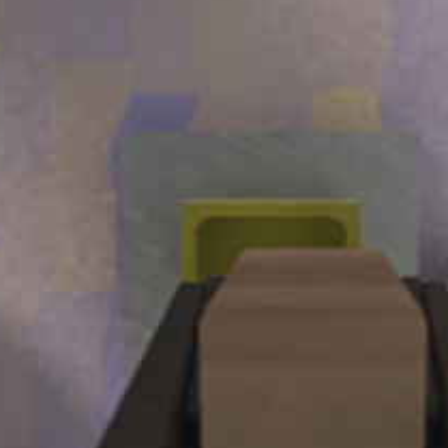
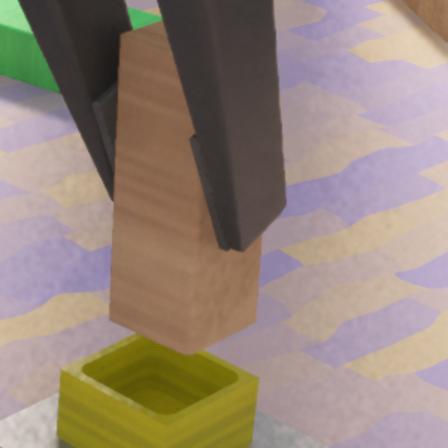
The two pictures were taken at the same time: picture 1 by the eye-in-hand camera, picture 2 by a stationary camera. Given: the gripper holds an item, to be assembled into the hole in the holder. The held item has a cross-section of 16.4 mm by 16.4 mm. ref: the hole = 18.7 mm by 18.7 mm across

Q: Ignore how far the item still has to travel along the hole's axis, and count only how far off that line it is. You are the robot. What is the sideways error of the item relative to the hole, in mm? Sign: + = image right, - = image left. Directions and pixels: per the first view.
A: +5 mm
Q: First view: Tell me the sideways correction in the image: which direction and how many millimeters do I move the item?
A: Left, 5 mm
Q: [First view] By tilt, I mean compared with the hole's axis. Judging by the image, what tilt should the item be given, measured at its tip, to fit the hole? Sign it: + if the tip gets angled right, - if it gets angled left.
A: -3°
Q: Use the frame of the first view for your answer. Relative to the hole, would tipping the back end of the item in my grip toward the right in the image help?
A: Yes
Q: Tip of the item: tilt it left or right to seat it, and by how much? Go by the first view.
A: Left by 3°
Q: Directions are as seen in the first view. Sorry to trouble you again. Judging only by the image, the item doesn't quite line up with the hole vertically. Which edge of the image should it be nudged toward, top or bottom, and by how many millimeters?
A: Top, 2 mm
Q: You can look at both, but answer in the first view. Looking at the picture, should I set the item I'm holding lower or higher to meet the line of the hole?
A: higher
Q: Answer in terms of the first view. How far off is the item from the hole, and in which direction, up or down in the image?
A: 2 mm down
